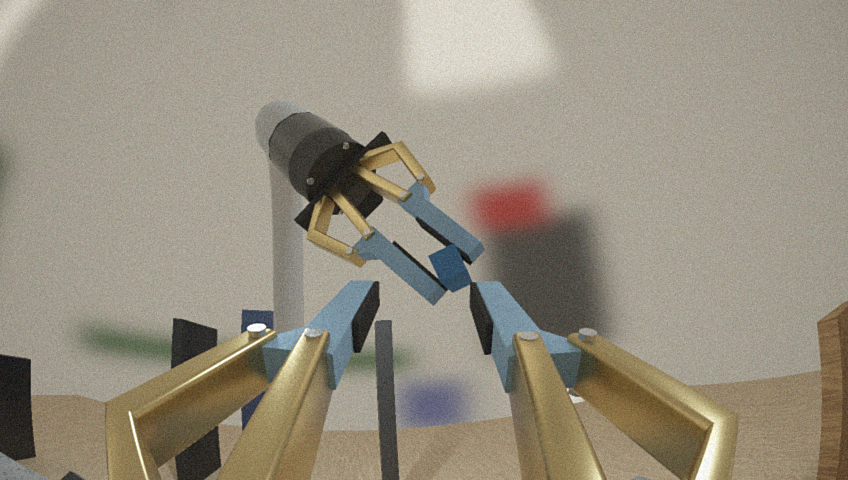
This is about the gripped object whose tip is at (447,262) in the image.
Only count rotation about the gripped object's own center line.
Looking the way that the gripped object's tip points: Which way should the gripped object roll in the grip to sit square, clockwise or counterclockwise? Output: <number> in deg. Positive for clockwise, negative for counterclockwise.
22

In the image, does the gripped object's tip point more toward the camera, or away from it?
toward

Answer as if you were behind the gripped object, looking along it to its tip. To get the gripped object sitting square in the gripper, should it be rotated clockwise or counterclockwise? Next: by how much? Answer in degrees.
clockwise, 22°
